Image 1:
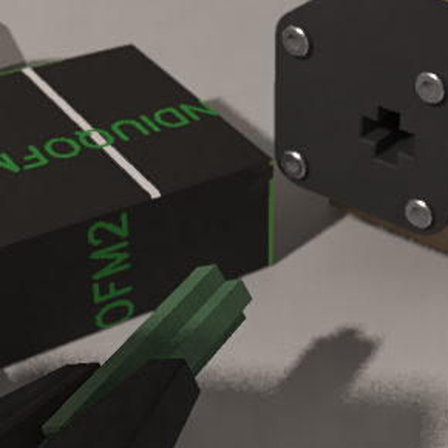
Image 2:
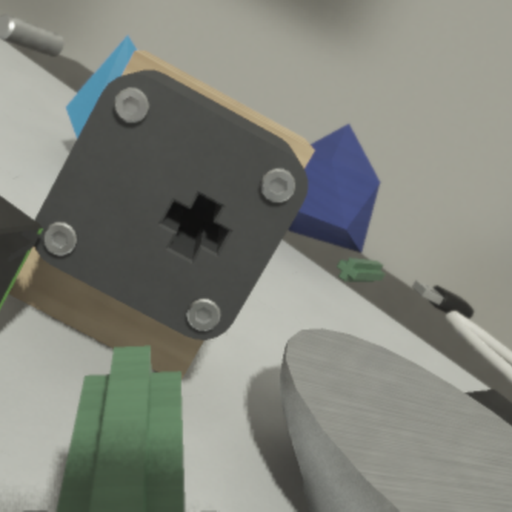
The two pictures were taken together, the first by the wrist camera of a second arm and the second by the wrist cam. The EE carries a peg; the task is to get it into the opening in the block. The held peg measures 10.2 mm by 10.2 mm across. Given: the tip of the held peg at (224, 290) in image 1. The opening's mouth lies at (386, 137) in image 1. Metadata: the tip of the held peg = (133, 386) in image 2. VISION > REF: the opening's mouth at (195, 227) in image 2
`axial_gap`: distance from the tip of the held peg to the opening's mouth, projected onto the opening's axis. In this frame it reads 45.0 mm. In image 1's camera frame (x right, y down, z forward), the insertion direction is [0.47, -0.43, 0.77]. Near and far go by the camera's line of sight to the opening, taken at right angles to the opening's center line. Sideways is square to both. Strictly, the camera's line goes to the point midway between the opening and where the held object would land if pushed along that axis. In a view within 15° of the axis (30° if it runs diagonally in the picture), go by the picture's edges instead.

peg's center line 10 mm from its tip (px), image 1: (188, 329)
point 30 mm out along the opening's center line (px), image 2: (182, 288)
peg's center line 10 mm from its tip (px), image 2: (128, 447)
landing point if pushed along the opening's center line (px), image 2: (170, 259)
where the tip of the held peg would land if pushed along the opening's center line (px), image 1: (379, 168)
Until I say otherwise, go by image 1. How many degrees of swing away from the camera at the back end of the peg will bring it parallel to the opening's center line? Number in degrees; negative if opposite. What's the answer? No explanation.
3
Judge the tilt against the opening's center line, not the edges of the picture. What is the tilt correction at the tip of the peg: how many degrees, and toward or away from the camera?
3° toward the camera
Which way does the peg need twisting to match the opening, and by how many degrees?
Clockwise, 29°
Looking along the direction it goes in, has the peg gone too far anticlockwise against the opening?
Yes
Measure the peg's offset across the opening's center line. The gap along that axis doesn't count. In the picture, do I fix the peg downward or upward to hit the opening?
Fix it upward in the picture.
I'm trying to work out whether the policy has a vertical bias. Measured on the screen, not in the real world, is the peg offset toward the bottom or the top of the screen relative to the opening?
Bottom
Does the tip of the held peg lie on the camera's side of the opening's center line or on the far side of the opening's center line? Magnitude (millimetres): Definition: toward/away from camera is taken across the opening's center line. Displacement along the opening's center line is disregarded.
6.0 mm to the far side
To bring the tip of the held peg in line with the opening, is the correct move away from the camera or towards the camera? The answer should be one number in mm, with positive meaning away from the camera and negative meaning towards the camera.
-6.0
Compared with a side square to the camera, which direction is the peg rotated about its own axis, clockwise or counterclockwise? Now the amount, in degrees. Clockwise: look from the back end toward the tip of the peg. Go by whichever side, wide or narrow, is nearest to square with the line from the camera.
28° clockwise
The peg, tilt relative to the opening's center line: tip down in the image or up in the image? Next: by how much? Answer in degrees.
7° up
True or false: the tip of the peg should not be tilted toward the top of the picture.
True
